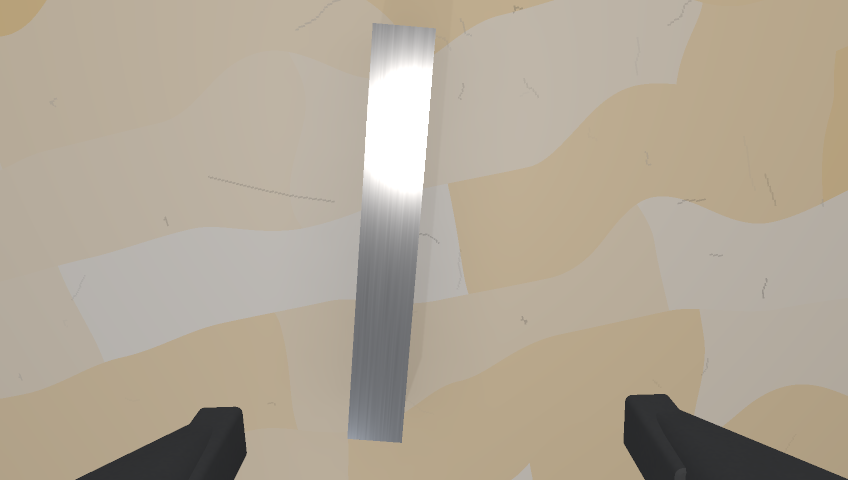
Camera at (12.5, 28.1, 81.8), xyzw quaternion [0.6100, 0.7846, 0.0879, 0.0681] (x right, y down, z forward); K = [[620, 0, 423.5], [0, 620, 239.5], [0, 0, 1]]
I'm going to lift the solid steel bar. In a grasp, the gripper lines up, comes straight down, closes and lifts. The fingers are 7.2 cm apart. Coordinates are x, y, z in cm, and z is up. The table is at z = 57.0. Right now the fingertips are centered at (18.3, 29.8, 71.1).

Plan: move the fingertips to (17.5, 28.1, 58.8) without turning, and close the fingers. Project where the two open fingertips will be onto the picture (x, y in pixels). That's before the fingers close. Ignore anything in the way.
(296, 233) and (485, 227)

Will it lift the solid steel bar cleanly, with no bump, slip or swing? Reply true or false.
true

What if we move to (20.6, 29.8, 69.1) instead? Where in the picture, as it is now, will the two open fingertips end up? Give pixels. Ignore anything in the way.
(251, 472) and (564, 463)

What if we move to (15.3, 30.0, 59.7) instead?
(354, 195) and (555, 188)

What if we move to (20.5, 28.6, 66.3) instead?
(239, 401) and (503, 393)

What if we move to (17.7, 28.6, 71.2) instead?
(187, 391) and (573, 380)

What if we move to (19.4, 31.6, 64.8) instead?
(360, 367) and (604, 359)

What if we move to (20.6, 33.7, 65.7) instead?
(417, 435) and (669, 428)
